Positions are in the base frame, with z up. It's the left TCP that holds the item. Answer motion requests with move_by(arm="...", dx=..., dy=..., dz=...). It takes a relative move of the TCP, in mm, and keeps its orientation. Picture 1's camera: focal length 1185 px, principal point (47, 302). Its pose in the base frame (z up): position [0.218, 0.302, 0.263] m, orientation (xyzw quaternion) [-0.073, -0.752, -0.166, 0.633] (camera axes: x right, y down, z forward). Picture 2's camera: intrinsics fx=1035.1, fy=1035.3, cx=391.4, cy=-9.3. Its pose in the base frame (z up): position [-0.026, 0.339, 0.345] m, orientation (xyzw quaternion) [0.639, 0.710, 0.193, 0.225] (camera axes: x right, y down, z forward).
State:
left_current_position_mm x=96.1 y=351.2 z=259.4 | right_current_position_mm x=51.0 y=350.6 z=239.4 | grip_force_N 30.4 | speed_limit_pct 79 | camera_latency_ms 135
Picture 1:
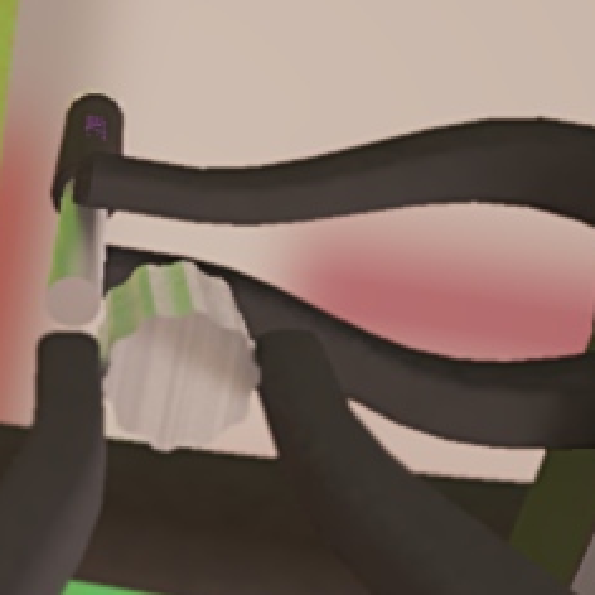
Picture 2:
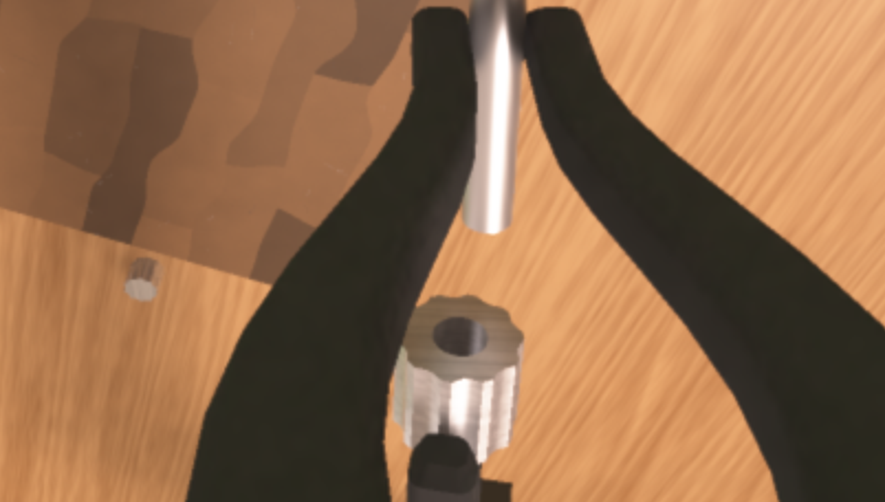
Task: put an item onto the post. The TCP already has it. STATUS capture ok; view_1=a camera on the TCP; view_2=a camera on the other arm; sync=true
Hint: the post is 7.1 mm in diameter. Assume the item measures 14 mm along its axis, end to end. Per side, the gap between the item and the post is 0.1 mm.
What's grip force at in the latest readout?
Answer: 30.4 N
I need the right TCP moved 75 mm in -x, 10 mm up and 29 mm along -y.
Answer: move_by(arm="right", dx=-75.0, dy=-29.0, dz=10.0)
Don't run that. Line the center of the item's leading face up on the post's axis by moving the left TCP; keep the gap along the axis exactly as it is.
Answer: move_by(arm="left", dx=1.2, dy=3.3, dz=-11.5)
